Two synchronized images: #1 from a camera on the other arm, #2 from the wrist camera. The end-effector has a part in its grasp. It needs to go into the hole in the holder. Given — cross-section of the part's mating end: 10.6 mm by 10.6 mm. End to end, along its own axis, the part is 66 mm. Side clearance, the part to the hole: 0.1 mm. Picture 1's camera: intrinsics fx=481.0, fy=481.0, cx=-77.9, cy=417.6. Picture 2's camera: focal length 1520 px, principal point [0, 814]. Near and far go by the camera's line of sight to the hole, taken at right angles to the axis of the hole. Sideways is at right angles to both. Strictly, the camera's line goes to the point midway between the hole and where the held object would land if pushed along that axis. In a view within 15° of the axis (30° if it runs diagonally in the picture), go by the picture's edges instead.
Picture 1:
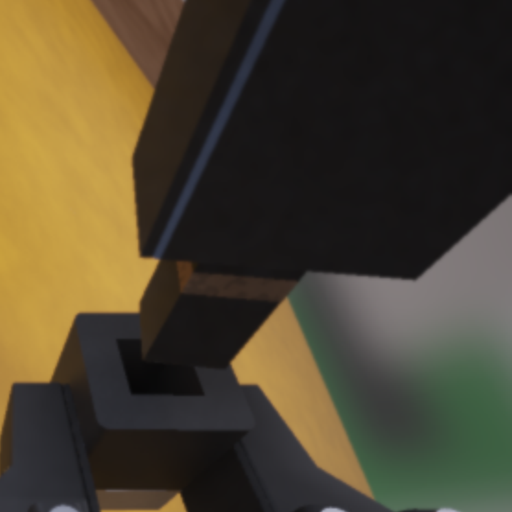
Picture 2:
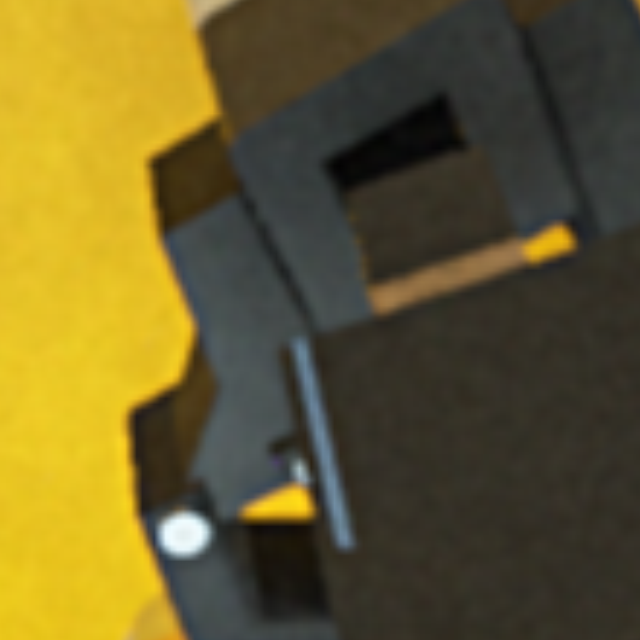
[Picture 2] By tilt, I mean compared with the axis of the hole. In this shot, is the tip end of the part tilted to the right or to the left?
It's tilted to the right.
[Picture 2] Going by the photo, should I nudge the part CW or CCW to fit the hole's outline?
Nudge it 10° CCW.
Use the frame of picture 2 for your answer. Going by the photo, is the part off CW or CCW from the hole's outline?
It's off 10° CW.
